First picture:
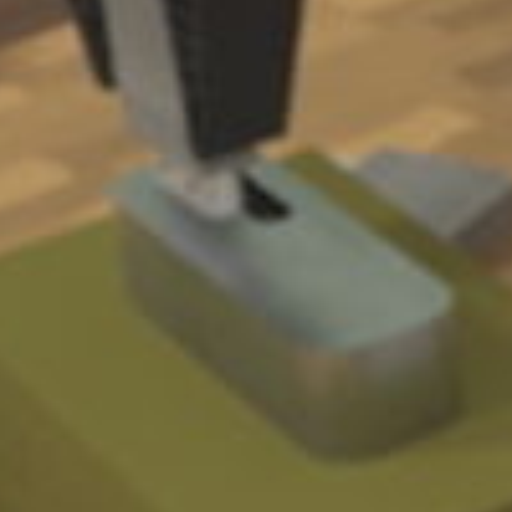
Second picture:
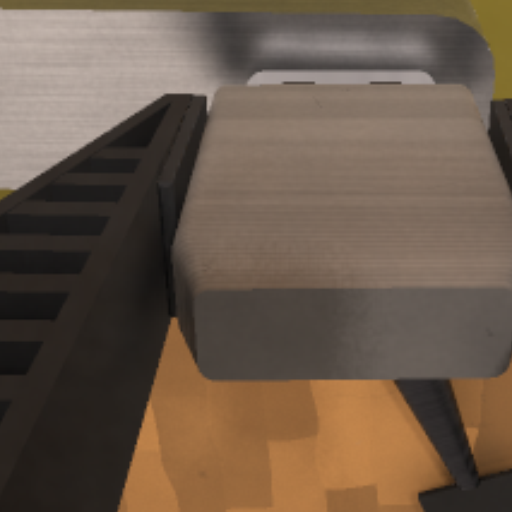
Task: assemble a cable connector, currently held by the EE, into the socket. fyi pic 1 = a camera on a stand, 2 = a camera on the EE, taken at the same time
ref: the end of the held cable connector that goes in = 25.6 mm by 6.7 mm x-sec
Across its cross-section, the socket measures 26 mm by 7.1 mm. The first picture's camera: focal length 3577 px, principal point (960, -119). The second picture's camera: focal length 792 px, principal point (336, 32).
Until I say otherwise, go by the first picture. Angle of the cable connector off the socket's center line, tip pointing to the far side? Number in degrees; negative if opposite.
-2

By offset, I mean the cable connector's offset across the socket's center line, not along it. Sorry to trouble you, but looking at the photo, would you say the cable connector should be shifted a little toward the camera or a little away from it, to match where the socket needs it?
away
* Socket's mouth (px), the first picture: (248, 194)
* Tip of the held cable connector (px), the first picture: (198, 192)
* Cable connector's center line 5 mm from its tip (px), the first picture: (194, 166)
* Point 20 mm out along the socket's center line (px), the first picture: (234, 91)
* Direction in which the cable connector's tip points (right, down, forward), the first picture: [0.07, 0.93, 0.35]
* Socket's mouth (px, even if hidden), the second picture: (325, 136)
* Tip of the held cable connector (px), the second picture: (340, 92)
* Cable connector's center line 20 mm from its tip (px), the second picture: (345, 171)
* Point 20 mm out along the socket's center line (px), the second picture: (320, 219)
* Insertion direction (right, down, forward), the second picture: [0.02, -0.37, 0.93]
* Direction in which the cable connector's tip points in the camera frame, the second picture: [-0.02, -0.37, 0.93]
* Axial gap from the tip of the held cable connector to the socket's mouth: 2 mm
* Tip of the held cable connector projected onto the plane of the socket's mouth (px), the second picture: (341, 84)
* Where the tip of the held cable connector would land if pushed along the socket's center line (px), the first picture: (200, 205)

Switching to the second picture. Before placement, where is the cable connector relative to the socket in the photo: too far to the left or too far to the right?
It's too far to the right.

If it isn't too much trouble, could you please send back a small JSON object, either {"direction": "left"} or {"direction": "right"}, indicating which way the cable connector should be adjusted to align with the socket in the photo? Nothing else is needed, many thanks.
{"direction": "left"}
